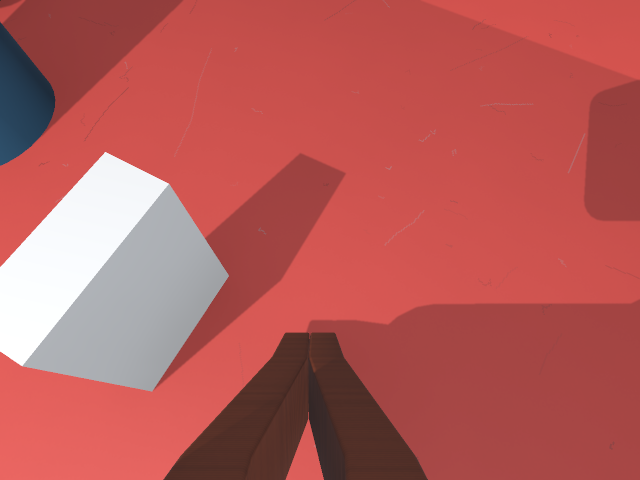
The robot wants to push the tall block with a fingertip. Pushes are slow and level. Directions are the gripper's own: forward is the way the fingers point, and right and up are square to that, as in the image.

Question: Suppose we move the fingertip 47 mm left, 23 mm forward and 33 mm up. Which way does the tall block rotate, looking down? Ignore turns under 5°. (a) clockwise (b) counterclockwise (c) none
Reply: b

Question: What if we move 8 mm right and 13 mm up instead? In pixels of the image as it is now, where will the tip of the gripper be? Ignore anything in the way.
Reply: (333, 323)
